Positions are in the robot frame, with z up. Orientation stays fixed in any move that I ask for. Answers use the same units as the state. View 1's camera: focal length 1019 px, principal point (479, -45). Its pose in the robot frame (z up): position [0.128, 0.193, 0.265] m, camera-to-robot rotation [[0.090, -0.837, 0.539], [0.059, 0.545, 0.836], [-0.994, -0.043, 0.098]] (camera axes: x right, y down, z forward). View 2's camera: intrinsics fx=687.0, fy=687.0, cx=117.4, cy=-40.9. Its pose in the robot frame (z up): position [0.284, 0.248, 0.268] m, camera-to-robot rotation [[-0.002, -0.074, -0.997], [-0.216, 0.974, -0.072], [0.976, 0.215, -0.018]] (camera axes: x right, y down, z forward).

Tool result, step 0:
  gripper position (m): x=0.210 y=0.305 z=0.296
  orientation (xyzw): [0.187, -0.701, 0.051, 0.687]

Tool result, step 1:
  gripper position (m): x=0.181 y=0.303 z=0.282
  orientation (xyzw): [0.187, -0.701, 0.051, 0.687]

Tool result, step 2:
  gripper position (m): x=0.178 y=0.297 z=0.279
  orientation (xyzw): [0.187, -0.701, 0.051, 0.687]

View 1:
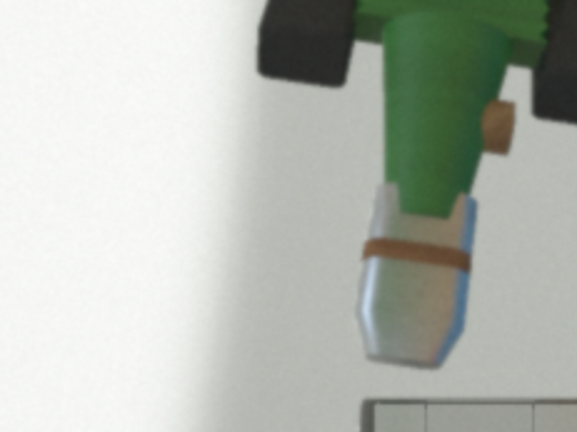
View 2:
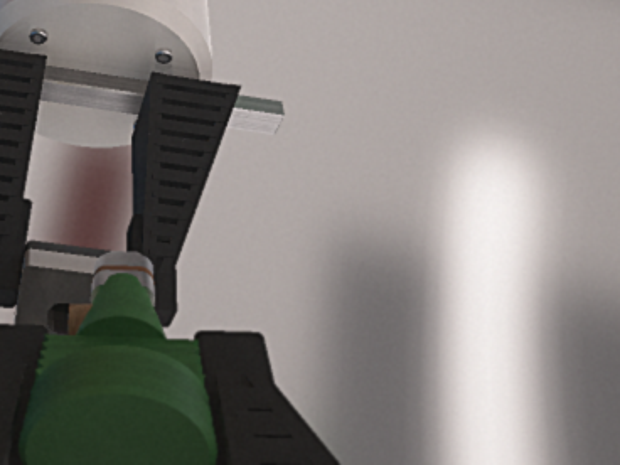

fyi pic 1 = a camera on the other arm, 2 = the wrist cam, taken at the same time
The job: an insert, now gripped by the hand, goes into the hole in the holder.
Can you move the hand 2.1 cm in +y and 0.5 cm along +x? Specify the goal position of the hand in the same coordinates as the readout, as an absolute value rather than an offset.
x=0.183 y=0.318 z=0.279

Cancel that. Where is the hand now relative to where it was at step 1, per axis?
x=-0.003 y=-0.006 z=-0.003

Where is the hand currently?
x=0.178 y=0.297 z=0.279
